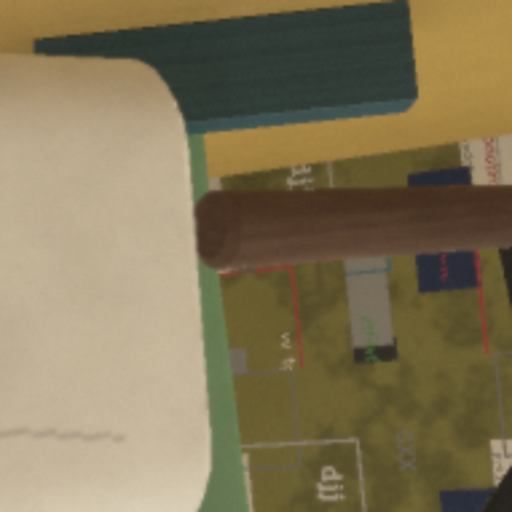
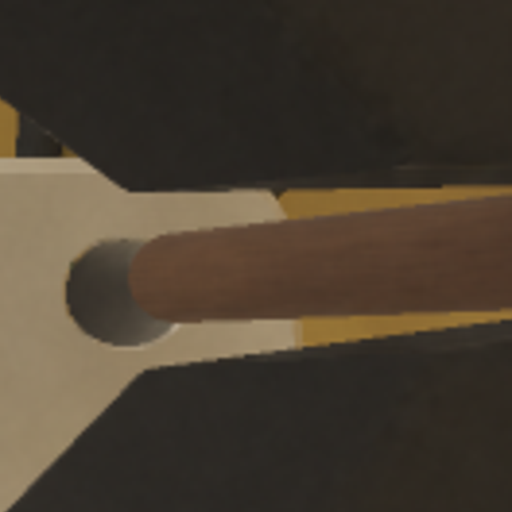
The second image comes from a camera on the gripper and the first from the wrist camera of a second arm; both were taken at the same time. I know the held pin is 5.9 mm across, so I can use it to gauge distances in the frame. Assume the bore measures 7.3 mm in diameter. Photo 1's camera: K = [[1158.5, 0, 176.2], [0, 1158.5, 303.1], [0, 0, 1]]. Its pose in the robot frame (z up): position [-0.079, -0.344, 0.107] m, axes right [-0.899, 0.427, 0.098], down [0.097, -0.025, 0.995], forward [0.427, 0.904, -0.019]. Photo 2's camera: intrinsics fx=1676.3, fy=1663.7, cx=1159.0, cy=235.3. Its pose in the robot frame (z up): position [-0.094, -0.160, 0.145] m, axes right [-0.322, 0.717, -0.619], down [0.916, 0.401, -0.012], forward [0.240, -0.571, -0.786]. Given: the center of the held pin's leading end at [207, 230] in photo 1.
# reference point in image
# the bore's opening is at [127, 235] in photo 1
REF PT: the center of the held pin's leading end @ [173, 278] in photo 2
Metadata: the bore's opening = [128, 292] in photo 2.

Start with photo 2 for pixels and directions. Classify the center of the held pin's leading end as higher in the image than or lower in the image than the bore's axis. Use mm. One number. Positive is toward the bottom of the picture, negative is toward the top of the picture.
-0.3
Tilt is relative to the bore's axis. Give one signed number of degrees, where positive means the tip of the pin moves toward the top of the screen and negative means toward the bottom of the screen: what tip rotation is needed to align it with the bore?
-4
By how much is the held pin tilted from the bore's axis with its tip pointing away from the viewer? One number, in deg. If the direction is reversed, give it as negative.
1
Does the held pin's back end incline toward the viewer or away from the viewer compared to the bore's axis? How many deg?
toward, 1°
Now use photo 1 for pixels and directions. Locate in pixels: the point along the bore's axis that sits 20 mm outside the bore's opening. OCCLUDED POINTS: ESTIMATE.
[337, 224]
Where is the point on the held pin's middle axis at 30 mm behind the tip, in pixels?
[462, 218]
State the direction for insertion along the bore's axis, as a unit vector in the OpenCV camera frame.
[-0.82, 0.08, -0.57]
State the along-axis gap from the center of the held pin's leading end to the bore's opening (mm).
6.8 mm
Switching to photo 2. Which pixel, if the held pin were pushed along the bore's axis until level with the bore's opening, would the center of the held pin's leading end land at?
[129, 288]
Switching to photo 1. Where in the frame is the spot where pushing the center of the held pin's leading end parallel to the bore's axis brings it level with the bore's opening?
[129, 234]
